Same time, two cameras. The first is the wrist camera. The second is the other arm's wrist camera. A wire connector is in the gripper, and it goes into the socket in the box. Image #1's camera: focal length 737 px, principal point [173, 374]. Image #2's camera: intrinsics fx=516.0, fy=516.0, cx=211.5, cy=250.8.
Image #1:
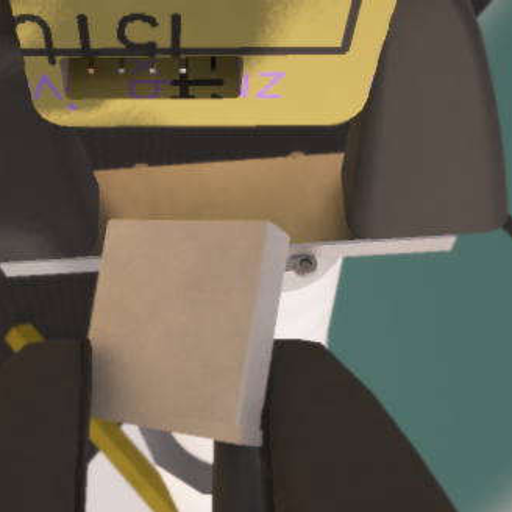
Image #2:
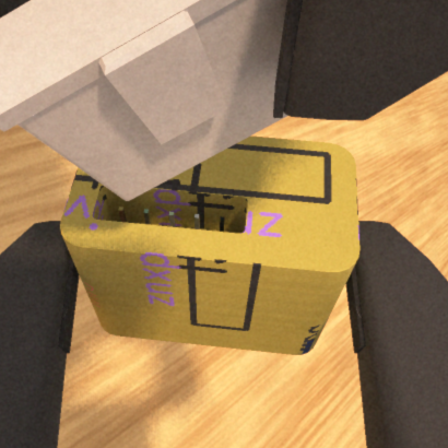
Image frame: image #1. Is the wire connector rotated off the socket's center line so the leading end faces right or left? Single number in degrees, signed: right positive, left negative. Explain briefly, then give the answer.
Leading end at [195, 226]
20 mm back along its center line: [170, 380]
If it were straight, that would be at [198, 366]
The difference has a component of 27.4 px left
At about 8.2 px/mm, that's 27.4 / 8.2 = 3.3 mm
Its tail end leans asin(3.3 / 20) = 9° that way, so its leading end points right
So: 9

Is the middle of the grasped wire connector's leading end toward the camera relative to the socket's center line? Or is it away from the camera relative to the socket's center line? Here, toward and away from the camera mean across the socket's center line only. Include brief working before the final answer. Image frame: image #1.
Image #1: leading end at [195, 226], socket at [152, 78]
Image #2: leading end at [201, 133], socket at [170, 208]
Let g be the gap along the axis, d the offset away from image #1's camera, and s the offset to the right in image #1
s ≈ 5.6 mm
In image #1 it looks 17.6 mm out along the axis: 0.67 g + 0.74 d - 0.03 s = 17.6
In image #2 it looks 8.6 mm out along the axis: 0.59 g - 0.78 d - 0.18 s = 8.6
Solving: g = 21.9 mm, d = 4.2 mm
So: away

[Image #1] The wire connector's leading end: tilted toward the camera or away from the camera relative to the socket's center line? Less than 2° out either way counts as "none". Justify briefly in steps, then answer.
If it were straight, the wire connector would be seen about 53° from end-on
It's seen about 76° from end-on
Its tail end leans 76 - 53 = 23° away from the camera, so its leading end points toward the camera
So: toward

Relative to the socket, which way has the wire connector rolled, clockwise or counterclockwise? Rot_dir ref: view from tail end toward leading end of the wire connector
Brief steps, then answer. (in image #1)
Across its leading end, its midline runs from [120, 226] to [281, 227]
Matched to the socket, that would run from [103, 212] to [288, 241]
So it's rolled about 30° counterclockwise
So: counterclockwise

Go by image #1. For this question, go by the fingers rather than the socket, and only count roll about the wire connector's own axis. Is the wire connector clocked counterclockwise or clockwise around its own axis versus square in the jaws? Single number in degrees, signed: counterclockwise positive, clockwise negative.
32

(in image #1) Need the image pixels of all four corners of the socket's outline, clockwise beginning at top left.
[58, 57], [244, 56], [240, 98], [65, 99]

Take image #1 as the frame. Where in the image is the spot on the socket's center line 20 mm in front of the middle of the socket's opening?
[151, 195]

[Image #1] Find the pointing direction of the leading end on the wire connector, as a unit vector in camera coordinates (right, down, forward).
[0.16, -0.99, 0.04]

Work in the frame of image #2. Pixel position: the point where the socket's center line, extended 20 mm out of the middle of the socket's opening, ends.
[162, 115]

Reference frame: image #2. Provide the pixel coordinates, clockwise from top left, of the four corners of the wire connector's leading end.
[105, 157], [278, 63], [303, 108], [125, 203]

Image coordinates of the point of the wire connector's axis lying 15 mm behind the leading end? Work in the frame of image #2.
[166, 72]

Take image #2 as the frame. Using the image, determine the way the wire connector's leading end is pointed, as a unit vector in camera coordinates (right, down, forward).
[0.20, 0.16, 0.97]

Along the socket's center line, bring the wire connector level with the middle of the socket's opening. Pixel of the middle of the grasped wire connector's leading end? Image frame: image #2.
[202, 233]

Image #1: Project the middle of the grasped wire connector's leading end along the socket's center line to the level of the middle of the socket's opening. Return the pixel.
[192, 102]
